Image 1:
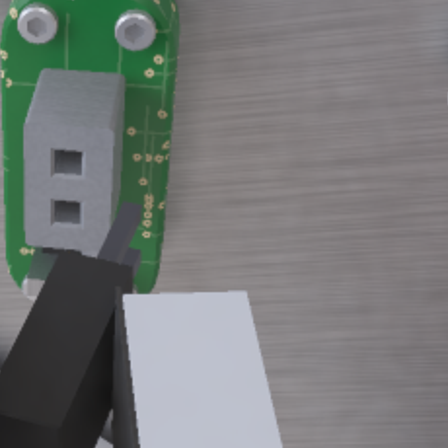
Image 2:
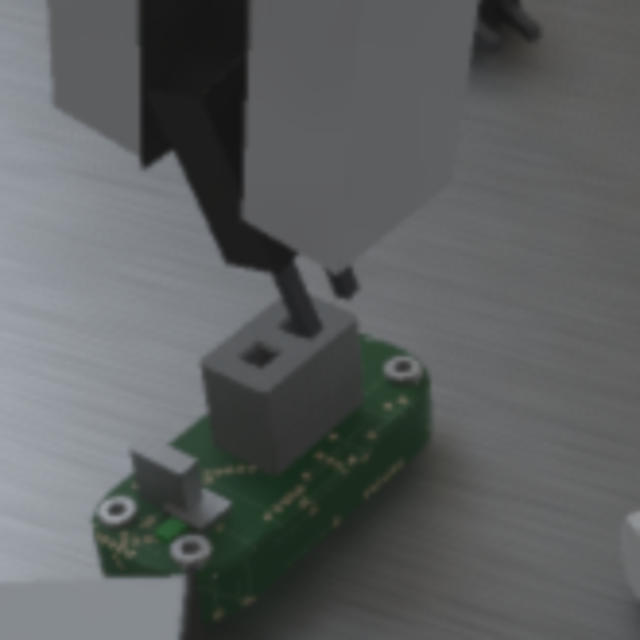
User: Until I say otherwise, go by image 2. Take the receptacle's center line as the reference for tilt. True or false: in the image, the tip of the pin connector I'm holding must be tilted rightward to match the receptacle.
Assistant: False
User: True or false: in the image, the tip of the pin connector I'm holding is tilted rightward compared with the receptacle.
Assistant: True
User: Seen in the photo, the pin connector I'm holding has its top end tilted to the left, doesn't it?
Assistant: Yes
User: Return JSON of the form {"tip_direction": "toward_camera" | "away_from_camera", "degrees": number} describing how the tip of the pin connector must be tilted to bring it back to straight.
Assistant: {"tip_direction": "away_from_camera", "degrees": 2}
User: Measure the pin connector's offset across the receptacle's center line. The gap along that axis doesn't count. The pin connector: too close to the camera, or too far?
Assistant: Too close
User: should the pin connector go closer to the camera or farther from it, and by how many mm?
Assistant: farther from the camera, 6.7 mm
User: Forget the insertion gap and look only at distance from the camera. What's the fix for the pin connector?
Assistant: Move it away from the camera.
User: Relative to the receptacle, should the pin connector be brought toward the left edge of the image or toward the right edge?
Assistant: It should be brought toward the left edge.
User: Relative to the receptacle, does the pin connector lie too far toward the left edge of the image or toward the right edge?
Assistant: It lies too far toward the right edge.
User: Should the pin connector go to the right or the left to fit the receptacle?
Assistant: It should go to the left.
